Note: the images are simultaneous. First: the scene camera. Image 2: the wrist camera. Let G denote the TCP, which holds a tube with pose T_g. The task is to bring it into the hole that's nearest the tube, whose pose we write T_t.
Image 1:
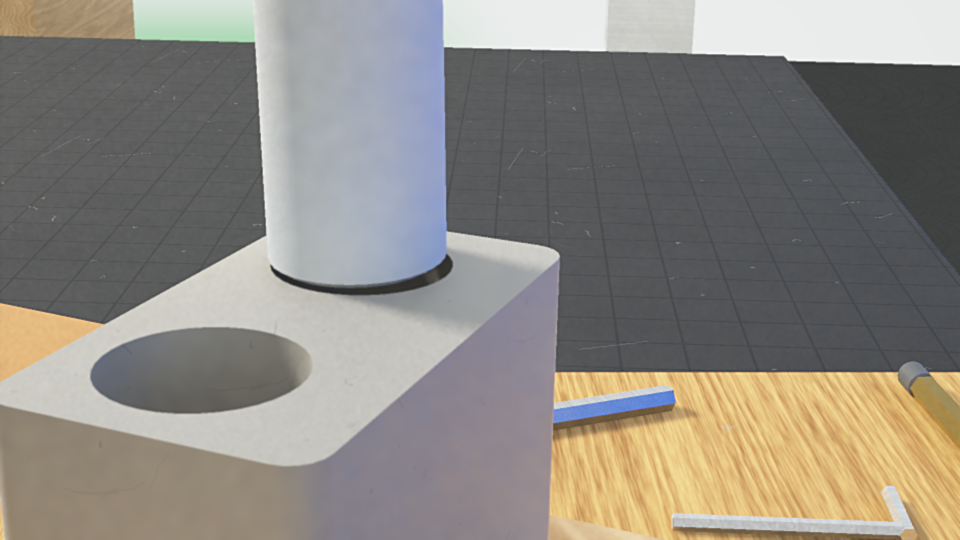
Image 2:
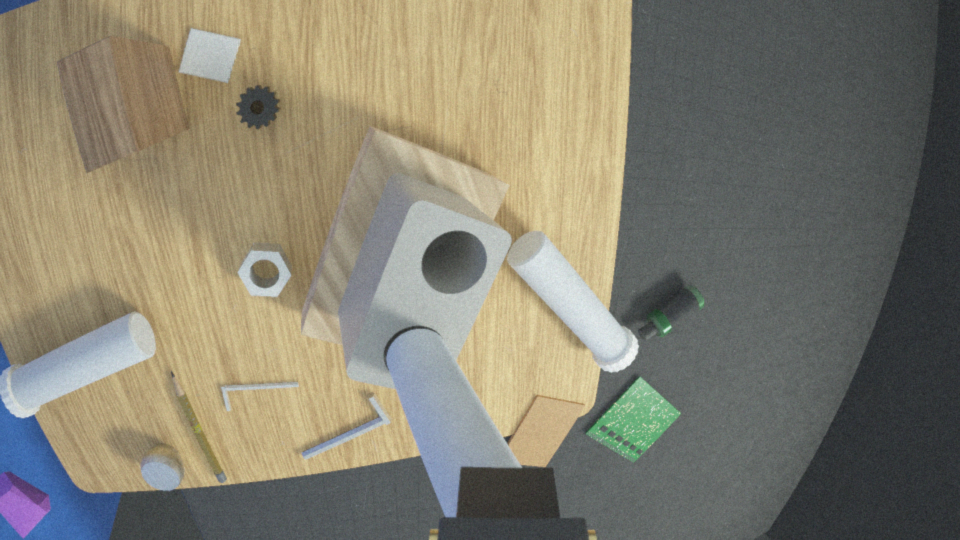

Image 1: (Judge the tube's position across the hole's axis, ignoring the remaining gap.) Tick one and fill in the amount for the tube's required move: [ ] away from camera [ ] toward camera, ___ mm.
Toward camera, 1 mm
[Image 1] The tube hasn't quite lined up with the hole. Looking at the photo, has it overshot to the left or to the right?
It has overshot to the left.
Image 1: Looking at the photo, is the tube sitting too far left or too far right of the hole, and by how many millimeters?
Too far left, 1 mm
